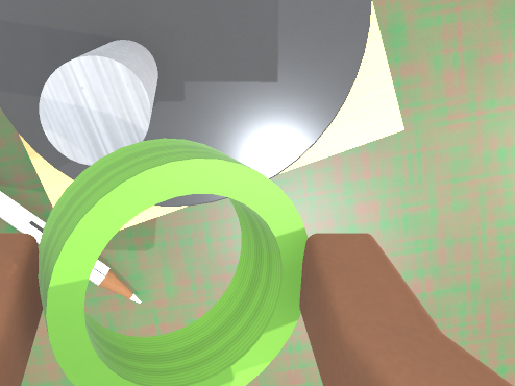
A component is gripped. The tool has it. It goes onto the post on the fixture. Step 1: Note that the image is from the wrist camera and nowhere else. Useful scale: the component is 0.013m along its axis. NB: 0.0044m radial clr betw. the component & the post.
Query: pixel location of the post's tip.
[94, 112]

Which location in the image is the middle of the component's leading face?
[160, 255]

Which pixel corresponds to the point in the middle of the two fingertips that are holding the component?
[171, 270]

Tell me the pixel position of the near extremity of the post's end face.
[107, 57]

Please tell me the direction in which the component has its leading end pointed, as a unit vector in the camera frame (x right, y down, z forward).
[-0.33, -0.24, 0.91]

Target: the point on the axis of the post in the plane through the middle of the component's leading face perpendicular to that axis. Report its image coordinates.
[80, 131]

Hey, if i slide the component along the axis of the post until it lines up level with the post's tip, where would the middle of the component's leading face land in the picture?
[161, 218]

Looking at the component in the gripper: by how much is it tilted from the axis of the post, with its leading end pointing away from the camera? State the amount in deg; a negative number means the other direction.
6

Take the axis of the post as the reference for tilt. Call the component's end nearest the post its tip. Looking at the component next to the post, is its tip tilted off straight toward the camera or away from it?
Its tip is tilted off away from the camera.

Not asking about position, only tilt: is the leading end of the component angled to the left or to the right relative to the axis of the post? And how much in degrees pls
18° left

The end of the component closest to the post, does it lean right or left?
It leans left.

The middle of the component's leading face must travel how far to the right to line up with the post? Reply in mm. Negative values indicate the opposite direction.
-16.1

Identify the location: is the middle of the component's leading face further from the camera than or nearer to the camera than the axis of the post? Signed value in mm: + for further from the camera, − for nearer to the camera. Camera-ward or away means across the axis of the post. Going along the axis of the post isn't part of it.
15.9

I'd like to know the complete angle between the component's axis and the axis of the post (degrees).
19
